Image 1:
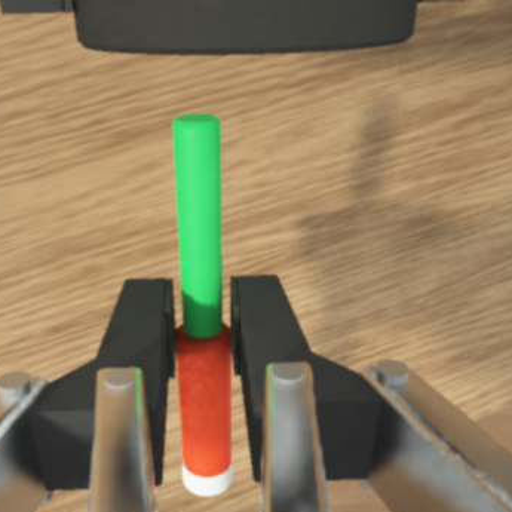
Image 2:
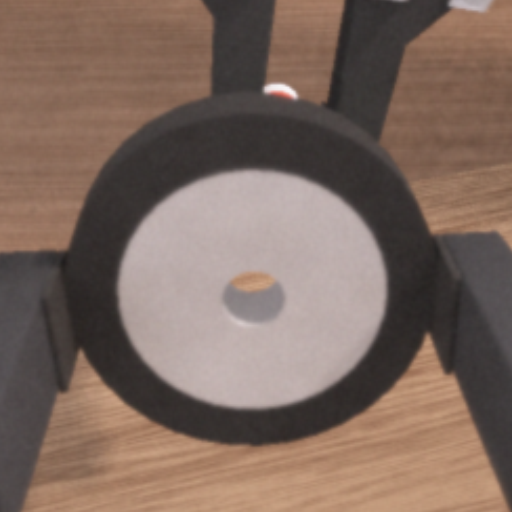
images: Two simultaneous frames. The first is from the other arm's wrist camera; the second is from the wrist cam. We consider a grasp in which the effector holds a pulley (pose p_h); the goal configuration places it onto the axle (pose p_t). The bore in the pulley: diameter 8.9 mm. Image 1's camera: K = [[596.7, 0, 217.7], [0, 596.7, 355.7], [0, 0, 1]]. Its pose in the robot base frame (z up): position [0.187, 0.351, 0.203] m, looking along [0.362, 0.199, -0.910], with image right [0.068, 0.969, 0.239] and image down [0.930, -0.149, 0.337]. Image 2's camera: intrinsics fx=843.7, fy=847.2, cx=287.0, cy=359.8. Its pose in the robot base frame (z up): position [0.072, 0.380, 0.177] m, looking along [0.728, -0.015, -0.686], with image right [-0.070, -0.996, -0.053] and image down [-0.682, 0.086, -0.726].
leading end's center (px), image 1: [243, 40]
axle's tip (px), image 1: [196, 117]
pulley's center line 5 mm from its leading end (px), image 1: [243, 4]
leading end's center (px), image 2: [252, 265]
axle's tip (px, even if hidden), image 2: [299, 237]
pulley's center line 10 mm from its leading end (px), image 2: [253, 297]
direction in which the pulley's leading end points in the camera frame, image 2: [-0.06, -0.54, 0.84]
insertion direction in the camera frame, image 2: [-0.06, -0.50, 0.86]
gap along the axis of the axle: 11.5 mm
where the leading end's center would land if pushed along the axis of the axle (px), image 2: [250, 237]
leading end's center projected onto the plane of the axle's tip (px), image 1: [242, 115]
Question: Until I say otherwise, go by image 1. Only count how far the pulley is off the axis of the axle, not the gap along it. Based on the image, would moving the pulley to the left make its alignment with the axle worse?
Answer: No
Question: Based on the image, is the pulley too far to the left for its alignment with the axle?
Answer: No
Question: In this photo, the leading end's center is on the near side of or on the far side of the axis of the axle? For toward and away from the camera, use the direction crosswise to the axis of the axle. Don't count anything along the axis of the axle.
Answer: far side
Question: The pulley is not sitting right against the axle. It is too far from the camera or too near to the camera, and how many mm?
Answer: Too far from the camera, by 1.3 mm.
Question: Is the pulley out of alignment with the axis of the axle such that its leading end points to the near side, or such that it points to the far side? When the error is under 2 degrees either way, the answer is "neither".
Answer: near side
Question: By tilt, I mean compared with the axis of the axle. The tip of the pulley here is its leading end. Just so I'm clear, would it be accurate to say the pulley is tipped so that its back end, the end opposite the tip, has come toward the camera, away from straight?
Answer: No
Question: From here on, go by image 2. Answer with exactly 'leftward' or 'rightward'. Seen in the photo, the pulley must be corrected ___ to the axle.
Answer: rightward
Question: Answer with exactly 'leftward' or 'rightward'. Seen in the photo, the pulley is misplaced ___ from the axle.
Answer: leftward
